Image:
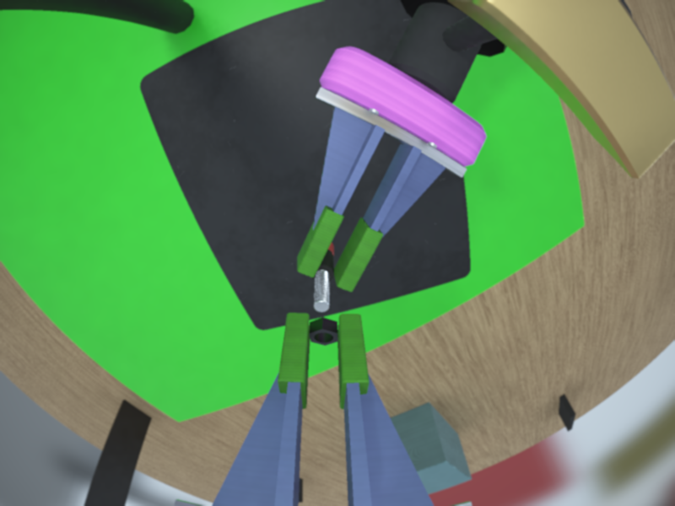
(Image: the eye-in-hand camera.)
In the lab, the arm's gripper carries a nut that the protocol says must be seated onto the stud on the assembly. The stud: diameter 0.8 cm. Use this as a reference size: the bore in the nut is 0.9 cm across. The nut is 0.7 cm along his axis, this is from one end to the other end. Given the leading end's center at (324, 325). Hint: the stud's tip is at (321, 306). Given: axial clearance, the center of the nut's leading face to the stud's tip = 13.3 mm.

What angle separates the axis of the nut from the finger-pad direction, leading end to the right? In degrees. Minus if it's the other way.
1
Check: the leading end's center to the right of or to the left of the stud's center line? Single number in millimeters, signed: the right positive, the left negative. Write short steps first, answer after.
Leading end at (324, 325), stud at (321, 306)
Gap along the axis ≈ 13.3 mm
Pushed straight on, it lands at (324, 306)
Its miss has a component of 2.9 px to the right
Scale that way ≈ 1.98 px/mm
Offset = 2.9 / 1.98 = 1.5 mm
=> 1.5
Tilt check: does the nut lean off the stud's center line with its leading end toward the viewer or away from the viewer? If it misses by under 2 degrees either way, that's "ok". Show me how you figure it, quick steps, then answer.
Leading end at (324, 325)
10 mm back along its center line: (323, 343)
If it were straight, that would be at (324, 341)
The difference has a component of 2.2 px away from the viewer
At about 1.4 px/mm, that's 2.2 / 1.4 = 1.6 mm
Its rear end leans asin(1.6 / 10) = 9° that way, so its leading end points toward the viewer
=> toward
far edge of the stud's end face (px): (321, 312)
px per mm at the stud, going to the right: 2.0
